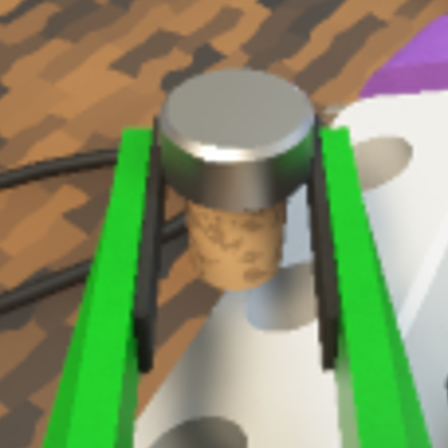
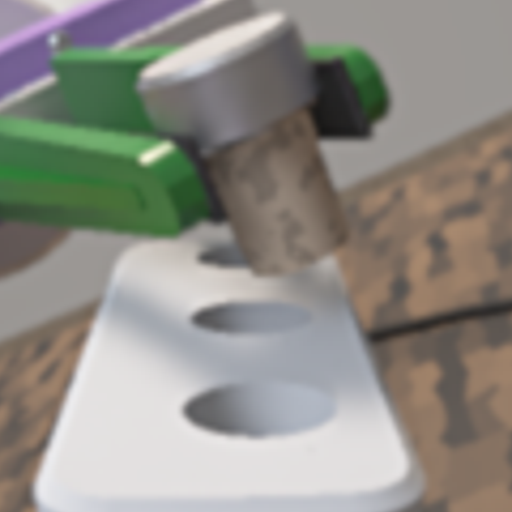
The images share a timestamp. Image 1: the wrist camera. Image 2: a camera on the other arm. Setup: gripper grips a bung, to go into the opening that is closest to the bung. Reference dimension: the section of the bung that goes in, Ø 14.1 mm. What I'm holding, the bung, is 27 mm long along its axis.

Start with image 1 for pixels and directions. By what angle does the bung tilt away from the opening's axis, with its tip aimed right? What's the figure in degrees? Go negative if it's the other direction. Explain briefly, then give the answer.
Tip at (236, 258)
20 mm back along its center line: (236, 150)
If it were straight, that would be at (181, 149)
The difference has a component of 49.1 px right
At about 7.56 px/mm, that's 49.1 / 7.56 = 6.5 mm
Its back end leans asin(6.5 / 20) = 19° that way, so its tip points left
=> -19

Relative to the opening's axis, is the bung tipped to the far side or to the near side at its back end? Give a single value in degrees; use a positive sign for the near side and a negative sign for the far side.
12

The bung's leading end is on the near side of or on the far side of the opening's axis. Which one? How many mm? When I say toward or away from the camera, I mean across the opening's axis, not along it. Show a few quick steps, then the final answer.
Image 1: tip at (236, 258), opening at (293, 295)
Image 2: tip at (300, 251), opening at (251, 316)
Let g be the gap along the axis, d the offset away from image 1's camera, and s the offset to the right in image 1
s ≈ -4.8 mm
In image 1 it looks 8.4 mm out along the axis: 0.79 g + 0.62 d + 0.01 s = 8.4
In image 2 it looks 7.7 mm out along the axis: 0.96 g - 0.2 d - 0.2 s = 7.7
Solving: g = 7.8 mm, d = 3.7 mm
=> Far side, 3.7 mm
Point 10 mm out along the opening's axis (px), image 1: (268, 245)
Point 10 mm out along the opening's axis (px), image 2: (250, 236)
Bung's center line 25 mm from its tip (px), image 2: (219, 61)
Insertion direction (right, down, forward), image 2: [0.02, 0.99, 0.10]
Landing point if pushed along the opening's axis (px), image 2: (300, 314)
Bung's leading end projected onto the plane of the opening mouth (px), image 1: (256, 296)
